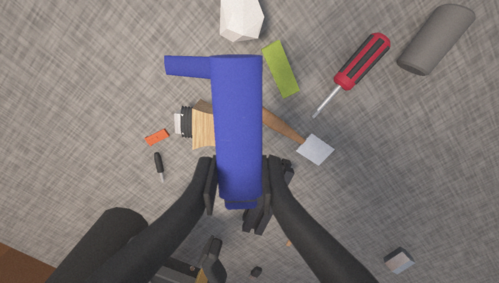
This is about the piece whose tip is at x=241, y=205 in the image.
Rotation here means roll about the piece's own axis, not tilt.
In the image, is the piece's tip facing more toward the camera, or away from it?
Away

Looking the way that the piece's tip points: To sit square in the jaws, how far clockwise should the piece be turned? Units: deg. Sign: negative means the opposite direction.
3
